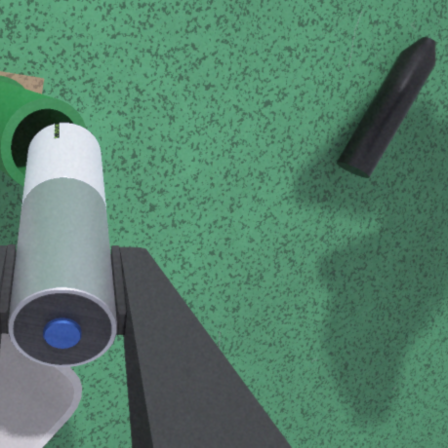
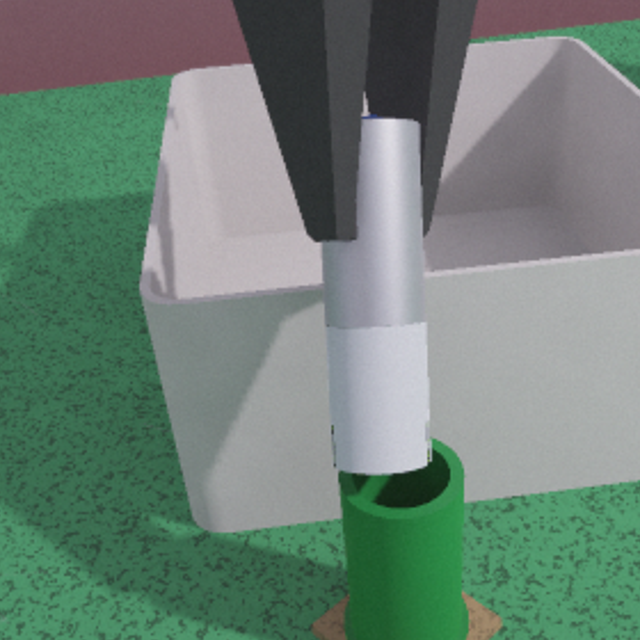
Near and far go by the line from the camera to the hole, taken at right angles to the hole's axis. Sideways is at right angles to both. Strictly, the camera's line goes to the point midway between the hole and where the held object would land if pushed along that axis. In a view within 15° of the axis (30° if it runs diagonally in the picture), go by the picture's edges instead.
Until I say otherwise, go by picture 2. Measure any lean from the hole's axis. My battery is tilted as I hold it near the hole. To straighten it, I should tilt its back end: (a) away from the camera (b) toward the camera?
b
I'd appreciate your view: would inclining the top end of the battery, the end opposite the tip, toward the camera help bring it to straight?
Yes
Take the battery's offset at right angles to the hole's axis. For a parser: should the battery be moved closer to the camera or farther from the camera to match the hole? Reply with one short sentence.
It should be moved farther from the camera.
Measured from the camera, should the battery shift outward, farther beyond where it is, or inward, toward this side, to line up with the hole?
Outward
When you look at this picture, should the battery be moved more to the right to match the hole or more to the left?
right
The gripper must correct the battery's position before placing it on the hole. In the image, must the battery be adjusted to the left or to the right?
To the right
